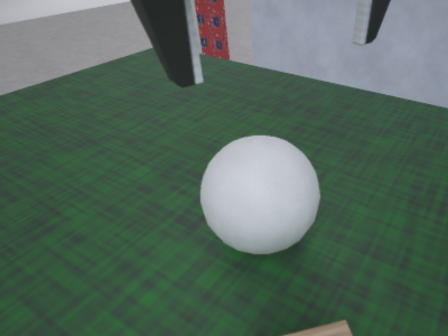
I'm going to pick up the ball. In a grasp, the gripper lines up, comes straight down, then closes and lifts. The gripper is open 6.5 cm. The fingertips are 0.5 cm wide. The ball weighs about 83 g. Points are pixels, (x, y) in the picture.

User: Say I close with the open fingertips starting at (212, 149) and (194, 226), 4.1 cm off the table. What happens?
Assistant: It slips out as the fingers close.
